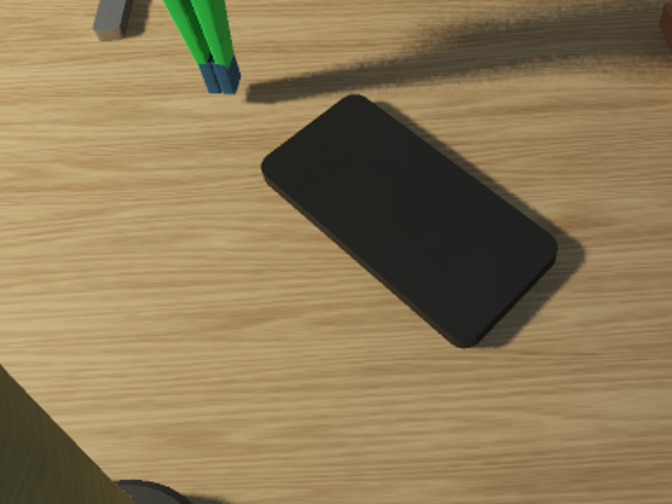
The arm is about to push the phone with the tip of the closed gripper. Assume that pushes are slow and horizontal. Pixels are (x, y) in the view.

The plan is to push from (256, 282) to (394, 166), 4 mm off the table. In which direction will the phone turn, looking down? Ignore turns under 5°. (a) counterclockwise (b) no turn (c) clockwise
c
